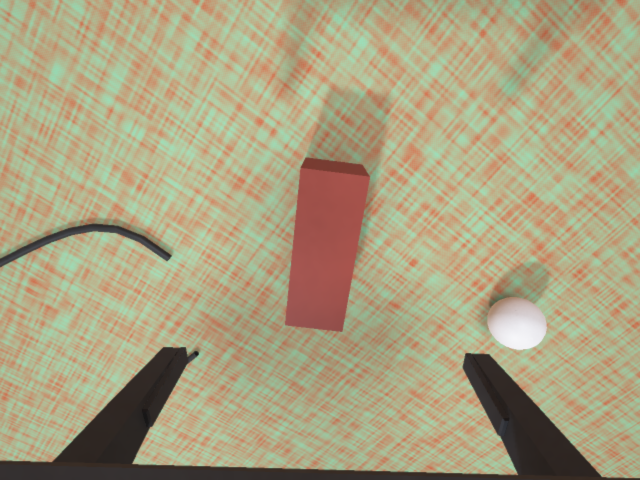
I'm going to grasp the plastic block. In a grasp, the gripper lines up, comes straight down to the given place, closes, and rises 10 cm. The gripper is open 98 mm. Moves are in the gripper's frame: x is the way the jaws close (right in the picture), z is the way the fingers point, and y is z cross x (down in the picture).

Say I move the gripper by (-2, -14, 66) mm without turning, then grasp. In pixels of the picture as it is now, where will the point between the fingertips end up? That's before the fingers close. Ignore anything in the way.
(322, 248)

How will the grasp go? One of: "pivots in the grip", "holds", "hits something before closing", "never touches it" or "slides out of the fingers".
holds
